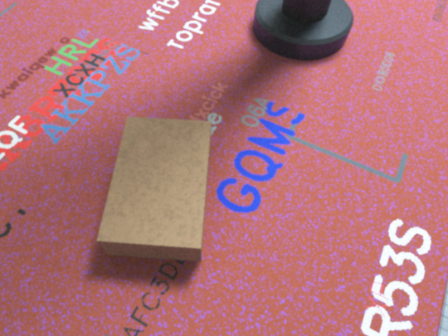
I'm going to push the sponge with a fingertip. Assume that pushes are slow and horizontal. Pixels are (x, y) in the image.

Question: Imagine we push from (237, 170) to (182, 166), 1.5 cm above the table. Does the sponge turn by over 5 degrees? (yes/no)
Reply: yes
